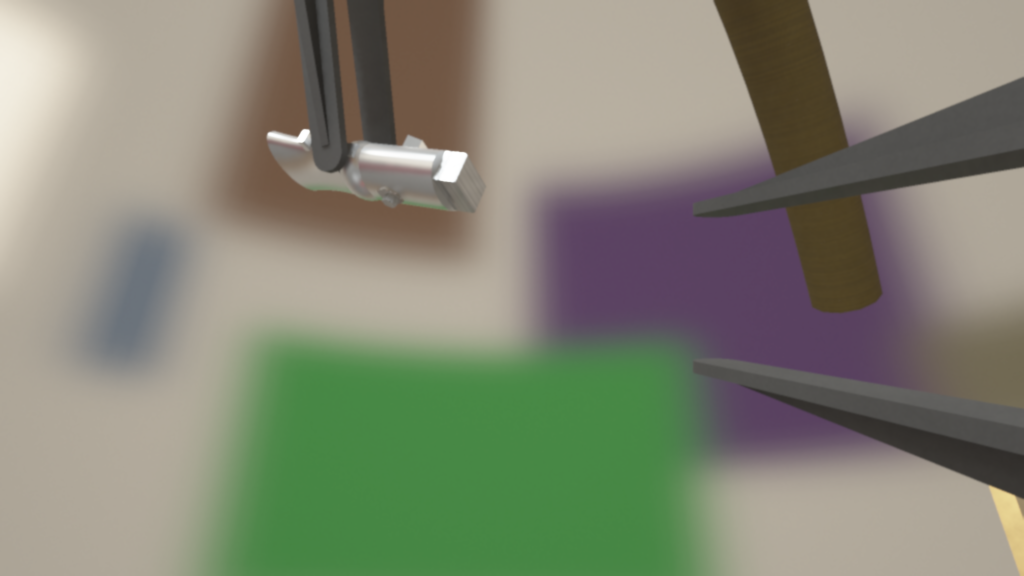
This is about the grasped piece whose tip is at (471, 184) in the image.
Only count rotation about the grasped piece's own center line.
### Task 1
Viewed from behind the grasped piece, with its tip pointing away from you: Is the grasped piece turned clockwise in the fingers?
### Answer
No
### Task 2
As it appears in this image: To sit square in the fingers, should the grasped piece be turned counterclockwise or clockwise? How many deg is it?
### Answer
Counterclockwise, 27°
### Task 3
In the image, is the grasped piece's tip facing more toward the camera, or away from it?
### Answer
Toward
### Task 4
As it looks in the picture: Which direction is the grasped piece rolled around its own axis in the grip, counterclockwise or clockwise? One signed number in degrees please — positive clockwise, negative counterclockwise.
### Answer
27
